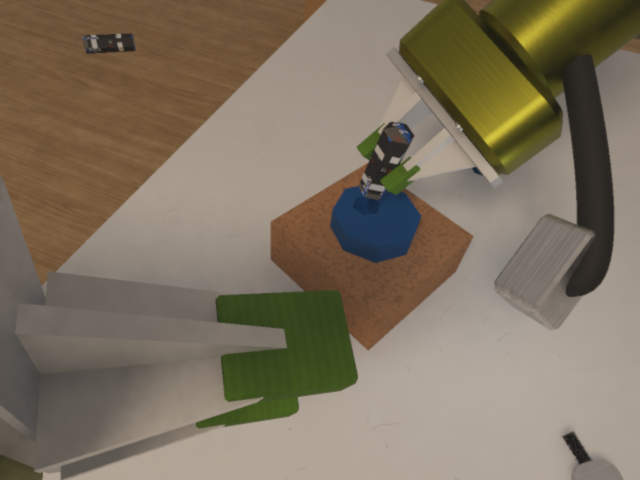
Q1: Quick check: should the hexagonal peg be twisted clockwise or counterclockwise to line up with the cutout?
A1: counterclockwise

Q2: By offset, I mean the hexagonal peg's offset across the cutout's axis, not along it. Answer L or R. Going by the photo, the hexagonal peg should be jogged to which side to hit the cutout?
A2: L

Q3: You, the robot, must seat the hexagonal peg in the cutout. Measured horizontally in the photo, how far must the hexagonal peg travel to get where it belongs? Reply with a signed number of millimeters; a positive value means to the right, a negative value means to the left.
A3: -1.0 mm

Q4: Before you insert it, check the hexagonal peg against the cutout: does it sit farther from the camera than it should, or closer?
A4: Farther

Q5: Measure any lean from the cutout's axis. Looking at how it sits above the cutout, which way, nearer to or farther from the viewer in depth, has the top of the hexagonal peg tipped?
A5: Toward the viewer

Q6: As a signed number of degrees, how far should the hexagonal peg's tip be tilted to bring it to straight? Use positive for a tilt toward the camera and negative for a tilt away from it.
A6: +6°

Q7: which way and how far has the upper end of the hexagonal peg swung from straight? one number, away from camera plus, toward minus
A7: -6°

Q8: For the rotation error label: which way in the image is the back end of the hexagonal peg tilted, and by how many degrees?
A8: Right, 9°
